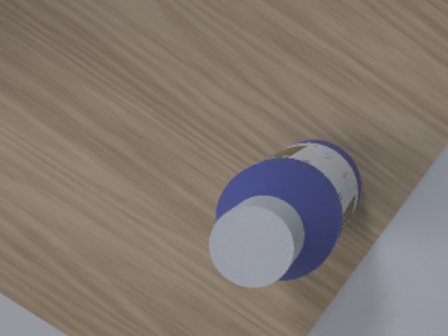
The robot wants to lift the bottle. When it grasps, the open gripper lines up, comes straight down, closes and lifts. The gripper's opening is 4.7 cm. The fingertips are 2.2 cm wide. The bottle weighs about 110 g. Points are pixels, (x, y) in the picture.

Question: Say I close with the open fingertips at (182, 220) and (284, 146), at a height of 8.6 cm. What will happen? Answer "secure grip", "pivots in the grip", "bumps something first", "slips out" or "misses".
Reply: slips out
